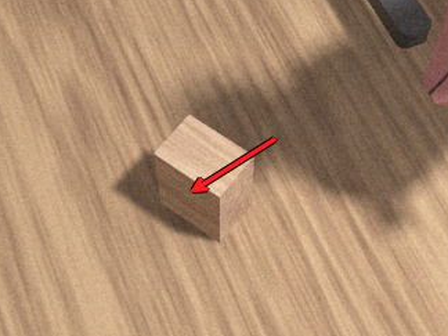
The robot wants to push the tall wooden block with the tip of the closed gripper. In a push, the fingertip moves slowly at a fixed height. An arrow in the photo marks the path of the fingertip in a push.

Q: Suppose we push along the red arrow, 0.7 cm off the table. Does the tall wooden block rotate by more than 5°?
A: Yes
